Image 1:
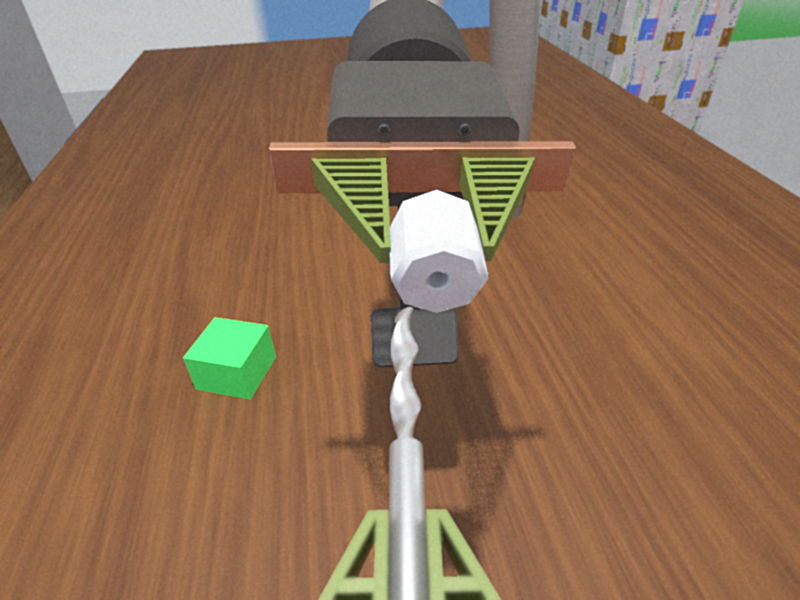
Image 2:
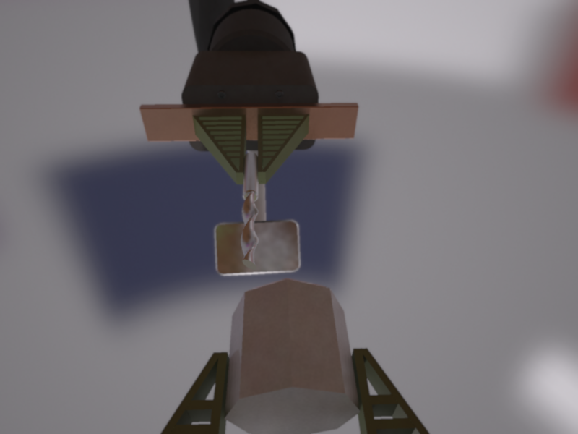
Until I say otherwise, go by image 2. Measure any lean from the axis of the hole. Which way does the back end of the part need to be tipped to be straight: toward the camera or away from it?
The back end needs to be tipped toward the camera.

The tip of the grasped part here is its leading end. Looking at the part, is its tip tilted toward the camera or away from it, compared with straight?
toward

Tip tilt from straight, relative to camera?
3° toward the camera.

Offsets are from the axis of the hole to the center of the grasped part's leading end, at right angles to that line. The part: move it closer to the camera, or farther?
Closer

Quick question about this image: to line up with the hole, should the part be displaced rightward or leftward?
It should be displaced rightward.

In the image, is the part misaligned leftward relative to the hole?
Yes

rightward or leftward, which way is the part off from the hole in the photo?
leftward
